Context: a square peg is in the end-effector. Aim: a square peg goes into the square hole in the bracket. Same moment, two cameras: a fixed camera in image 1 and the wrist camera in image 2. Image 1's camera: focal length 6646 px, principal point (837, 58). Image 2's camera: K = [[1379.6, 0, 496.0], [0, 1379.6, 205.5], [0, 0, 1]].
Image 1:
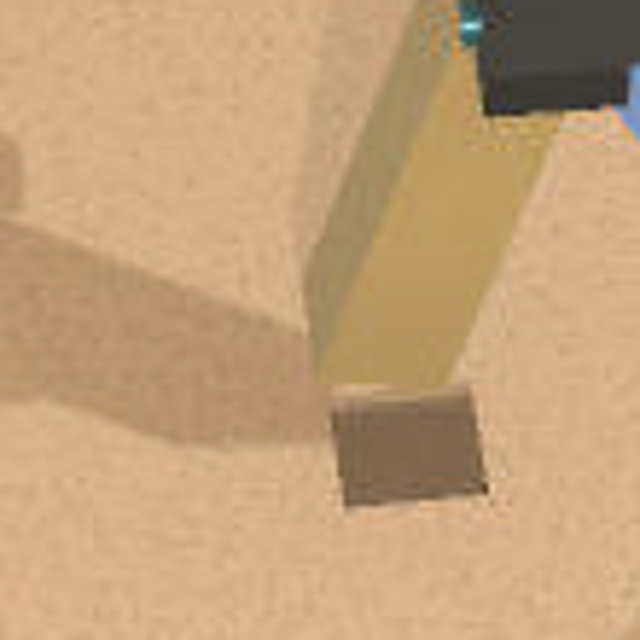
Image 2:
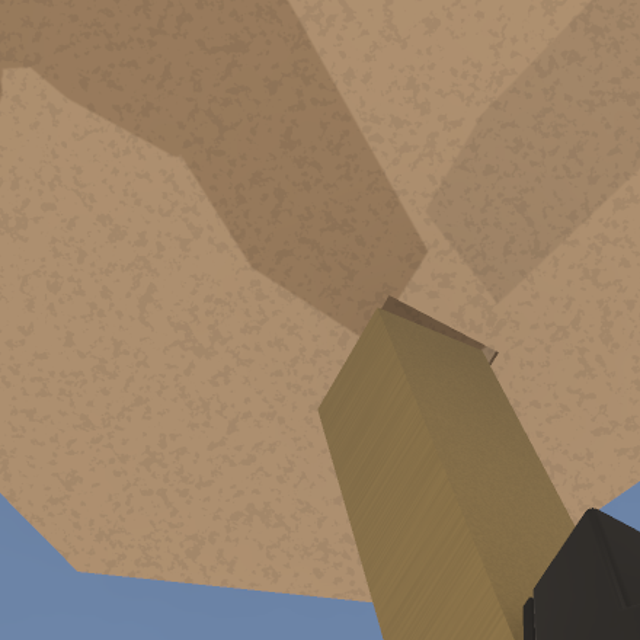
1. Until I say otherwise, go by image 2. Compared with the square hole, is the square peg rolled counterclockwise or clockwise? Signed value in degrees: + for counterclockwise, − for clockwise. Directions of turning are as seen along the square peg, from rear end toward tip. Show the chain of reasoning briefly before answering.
Across its tip, its midline runs from (371, 429) to (430, 329)
Matched to the square hole, that would run from (372, 429) to (429, 328)
So it's rolled about 1° clockwise
So: -1

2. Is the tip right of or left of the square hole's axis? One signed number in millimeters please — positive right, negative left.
-1.4

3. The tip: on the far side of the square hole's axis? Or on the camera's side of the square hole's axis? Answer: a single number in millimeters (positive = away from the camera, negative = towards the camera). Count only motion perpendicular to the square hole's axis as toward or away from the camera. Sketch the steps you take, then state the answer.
Image 2: tip at (400, 379), square hole at (414, 374)
Image 1: tip at (372, 336), square hole at (407, 444)
Let g be the gap along the axis, d the offset away from image 2's camera, and s the offset to the right in image 2
s ≈ -1.4 mm
In image 2 it looks 0.8 mm out along the axis: 0.4 g + 0.92 d + 0.01 s = 0.8
In image 1 it looks 10.6 mm out along the axis: 0.62 g - 0.7 d + 0.36 s = 10.6
Solving: g = 12.7 mm, d = -4.6 mm
So: -4.6

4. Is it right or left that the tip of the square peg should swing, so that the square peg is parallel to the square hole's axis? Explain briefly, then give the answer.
Tip at (400, 379)
30 mm back along its center line: (469, 551)
If it were straight, that would be at (376, 522)
The difference has a component of 97.1 px right
At about 11.63 px/mm, that's 97.1 / 11.63 = 8.3 mm
Its rear end leans asin(8.3 / 30) = 16° that way, so its tip points left
So: Right

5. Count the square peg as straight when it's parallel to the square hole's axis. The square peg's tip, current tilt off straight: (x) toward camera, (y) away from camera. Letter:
x

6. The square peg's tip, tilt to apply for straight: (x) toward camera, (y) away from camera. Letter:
y
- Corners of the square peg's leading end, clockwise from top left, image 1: (301, 279), (429, 293), (443, 393), (314, 379)
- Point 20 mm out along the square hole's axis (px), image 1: (407, 315)
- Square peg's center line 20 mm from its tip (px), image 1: (430, 198)
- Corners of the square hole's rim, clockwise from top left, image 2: (389, 295), (498, 352), (439, 450), (331, 396)
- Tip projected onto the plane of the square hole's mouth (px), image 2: (408, 335)
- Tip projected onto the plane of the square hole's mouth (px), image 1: (373, 417)

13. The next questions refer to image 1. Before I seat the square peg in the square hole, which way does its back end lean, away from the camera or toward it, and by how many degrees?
Away from the camera, by 3 degrees.

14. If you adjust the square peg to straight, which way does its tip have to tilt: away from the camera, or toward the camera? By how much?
Away from the camera, 3 degrees
